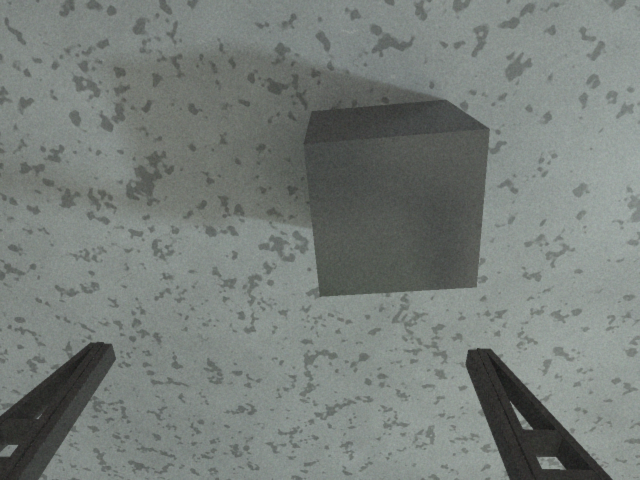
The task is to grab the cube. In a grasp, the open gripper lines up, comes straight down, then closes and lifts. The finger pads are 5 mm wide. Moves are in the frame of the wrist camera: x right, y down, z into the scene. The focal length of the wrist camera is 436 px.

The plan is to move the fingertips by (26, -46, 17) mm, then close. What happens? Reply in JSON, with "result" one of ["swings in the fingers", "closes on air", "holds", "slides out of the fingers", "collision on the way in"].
{"result": "holds"}

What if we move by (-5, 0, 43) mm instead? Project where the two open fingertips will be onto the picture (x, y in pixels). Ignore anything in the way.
(158, 318) and (407, 322)

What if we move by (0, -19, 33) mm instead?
(163, 265) and (431, 268)
